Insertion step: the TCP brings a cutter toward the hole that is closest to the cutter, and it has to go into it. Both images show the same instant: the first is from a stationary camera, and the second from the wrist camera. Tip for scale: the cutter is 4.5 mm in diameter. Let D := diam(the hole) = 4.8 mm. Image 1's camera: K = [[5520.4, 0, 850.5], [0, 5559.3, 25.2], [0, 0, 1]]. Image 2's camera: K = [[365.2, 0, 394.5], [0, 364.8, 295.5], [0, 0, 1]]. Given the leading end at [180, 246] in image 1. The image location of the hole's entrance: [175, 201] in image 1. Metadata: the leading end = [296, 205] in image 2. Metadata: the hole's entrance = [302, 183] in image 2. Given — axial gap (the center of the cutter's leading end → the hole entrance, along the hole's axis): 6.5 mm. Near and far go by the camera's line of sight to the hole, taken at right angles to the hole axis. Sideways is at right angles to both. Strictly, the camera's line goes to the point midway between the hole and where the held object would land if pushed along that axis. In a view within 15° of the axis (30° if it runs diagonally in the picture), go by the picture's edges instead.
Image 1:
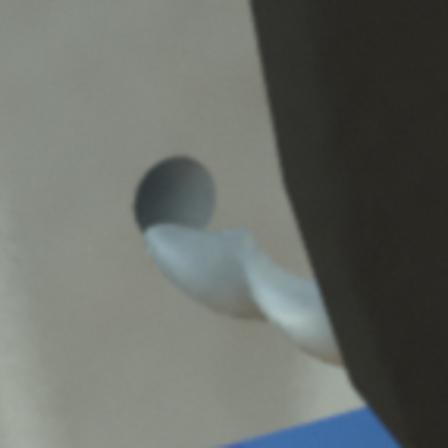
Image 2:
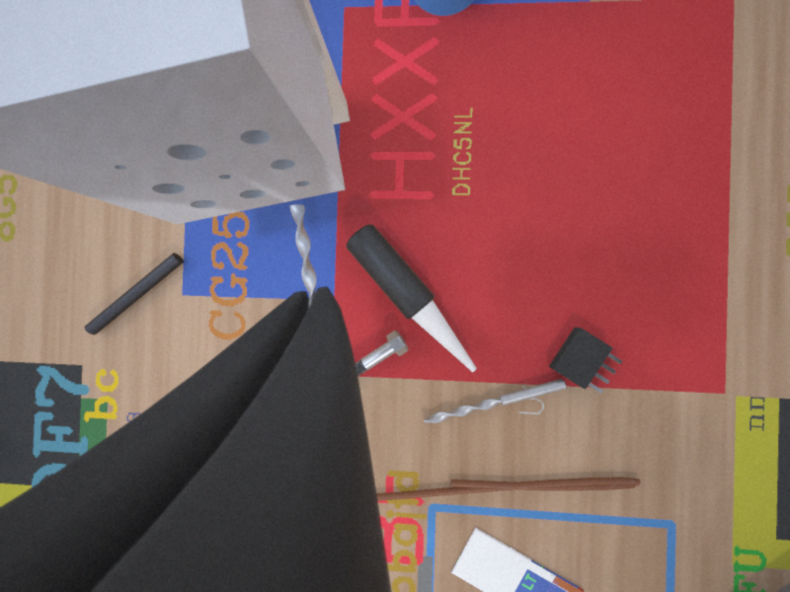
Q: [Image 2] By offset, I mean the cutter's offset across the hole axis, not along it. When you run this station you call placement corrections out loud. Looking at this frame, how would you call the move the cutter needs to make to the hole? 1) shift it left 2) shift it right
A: 2
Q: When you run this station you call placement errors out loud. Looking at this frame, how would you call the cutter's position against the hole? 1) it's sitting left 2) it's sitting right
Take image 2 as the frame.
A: 1
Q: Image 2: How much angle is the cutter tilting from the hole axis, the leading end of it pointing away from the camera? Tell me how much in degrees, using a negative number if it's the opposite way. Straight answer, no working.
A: 0
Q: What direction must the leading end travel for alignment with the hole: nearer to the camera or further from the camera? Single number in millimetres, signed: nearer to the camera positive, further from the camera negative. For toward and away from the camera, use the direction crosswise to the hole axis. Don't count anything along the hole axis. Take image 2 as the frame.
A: +1.0
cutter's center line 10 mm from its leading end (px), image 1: [274, 288]
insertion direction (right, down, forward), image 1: [-0.56, -0.18, 0.81]
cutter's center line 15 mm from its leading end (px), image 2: [304, 251]
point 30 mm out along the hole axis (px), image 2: [318, 275]
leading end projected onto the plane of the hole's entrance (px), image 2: [293, 186]
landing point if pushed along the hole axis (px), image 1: [122, 219]
